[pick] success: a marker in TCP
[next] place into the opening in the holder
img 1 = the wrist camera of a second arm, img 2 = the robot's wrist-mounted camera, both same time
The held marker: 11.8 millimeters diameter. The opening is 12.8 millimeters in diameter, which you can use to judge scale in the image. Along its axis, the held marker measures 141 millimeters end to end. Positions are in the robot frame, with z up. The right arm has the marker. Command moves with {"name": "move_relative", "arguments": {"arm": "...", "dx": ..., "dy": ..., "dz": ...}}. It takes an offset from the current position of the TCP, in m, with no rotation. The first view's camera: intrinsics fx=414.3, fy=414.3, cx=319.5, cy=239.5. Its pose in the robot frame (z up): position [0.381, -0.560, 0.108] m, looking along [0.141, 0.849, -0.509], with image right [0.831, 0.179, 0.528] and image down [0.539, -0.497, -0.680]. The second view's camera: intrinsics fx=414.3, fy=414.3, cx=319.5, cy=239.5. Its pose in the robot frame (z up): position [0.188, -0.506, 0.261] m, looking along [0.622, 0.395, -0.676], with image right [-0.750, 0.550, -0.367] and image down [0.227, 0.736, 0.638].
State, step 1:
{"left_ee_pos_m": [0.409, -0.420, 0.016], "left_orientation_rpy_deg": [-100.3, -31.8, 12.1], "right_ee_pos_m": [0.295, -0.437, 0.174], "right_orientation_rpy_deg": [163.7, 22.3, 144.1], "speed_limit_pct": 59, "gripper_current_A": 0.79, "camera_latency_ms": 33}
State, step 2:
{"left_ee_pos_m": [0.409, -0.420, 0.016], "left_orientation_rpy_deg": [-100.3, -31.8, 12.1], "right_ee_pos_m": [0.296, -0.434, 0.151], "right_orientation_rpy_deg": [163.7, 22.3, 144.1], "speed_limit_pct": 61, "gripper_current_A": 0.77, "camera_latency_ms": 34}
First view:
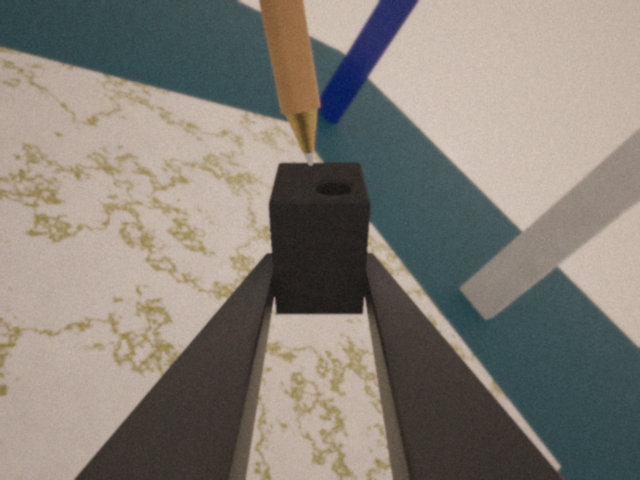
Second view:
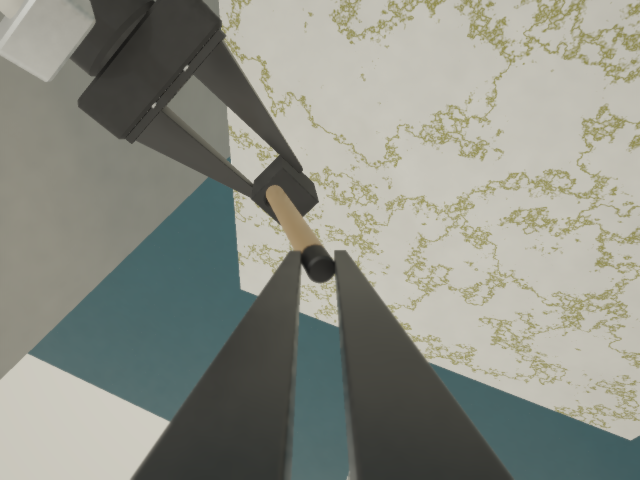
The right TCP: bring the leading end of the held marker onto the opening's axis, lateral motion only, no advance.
{"name": "move_relative", "arguments": {"arm": "right", "dx": 0.005, "dy": 0.011, "dz": 0.003}}

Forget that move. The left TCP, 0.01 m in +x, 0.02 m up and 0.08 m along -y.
{"name": "move_relative", "arguments": {"arm": "left", "dx": 0.010, "dy": -0.080, "dz": 0.020}}

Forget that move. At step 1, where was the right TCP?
[0.295, -0.437, 0.174]
